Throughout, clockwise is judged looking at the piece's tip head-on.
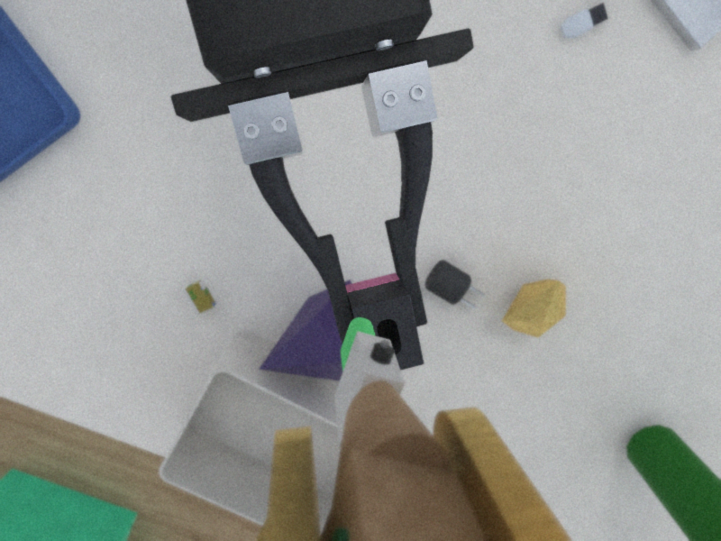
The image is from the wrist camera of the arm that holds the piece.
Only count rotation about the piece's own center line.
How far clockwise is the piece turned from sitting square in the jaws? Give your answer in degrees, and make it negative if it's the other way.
-21
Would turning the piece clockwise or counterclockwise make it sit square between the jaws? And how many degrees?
clockwise, 21°
